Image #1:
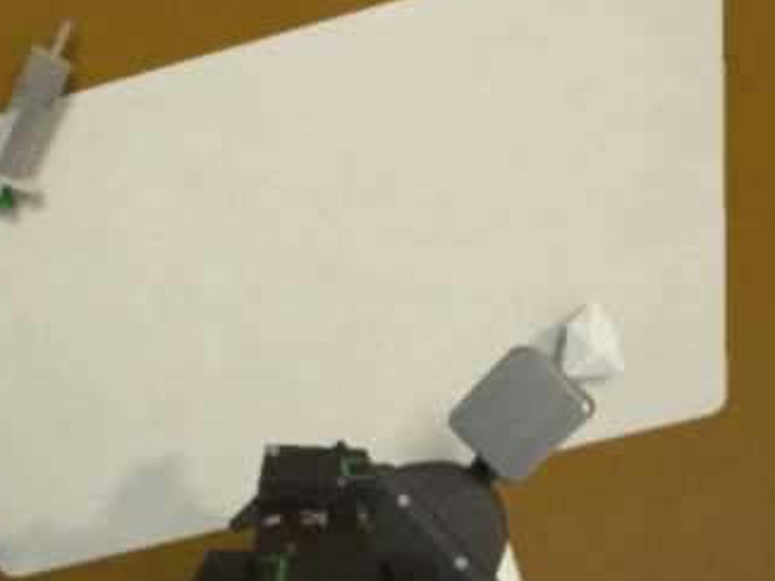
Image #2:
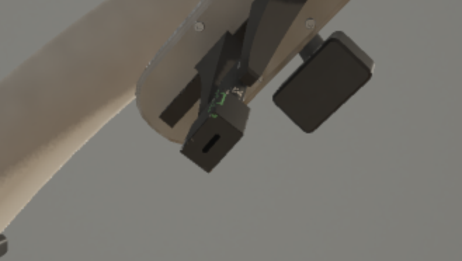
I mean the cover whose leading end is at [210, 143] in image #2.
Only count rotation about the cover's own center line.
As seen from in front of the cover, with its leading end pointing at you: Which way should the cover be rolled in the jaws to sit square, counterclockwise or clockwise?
clockwise

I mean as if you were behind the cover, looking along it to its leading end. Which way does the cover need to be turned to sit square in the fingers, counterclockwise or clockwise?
counterclockwise

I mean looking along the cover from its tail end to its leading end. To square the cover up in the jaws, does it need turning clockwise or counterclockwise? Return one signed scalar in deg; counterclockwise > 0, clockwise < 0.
3

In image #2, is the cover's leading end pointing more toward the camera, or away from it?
toward

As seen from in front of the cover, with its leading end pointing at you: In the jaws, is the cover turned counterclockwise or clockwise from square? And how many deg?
counterclockwise, 3°
